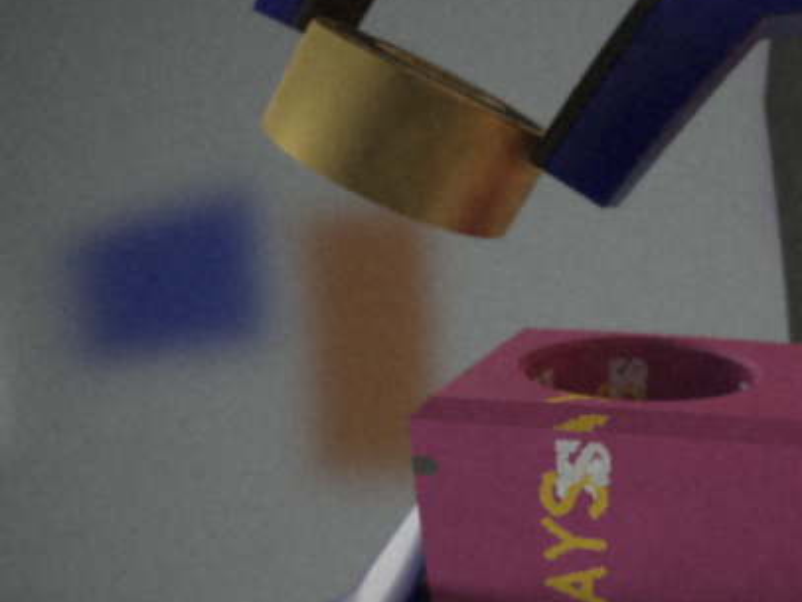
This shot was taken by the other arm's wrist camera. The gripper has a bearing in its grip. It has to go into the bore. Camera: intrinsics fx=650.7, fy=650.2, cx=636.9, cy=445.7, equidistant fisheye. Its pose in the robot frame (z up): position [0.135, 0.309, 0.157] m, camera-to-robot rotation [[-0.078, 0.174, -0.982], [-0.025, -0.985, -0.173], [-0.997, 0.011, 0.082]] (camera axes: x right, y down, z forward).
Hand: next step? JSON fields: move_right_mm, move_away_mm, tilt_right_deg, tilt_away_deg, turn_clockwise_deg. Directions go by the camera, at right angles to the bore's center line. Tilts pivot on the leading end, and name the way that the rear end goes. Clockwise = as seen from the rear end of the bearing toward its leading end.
{"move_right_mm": 31.8, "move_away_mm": 10.6, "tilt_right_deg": -31, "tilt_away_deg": 10, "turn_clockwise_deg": 0}
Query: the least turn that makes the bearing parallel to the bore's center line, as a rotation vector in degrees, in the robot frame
[31, -7, 2]
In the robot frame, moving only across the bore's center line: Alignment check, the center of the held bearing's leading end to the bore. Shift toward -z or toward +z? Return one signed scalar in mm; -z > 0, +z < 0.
28.3
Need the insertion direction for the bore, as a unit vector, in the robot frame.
[-0.21, -0.98, 0.07]
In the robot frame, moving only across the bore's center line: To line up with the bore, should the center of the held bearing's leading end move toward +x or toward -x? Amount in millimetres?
-x, 17.8 mm
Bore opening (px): (640, 363)
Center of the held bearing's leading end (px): (388, 168)
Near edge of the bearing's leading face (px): (341, 187)
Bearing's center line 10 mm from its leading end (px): (430, 92)
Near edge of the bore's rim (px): (664, 398)
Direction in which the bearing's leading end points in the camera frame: [-0.55, 0.74, 0.37]
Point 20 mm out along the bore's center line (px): (645, 220)
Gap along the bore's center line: 27.0 mm
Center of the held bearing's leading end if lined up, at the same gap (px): (647, 168)
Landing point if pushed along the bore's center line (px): (399, 392)
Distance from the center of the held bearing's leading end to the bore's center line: 33.5 mm
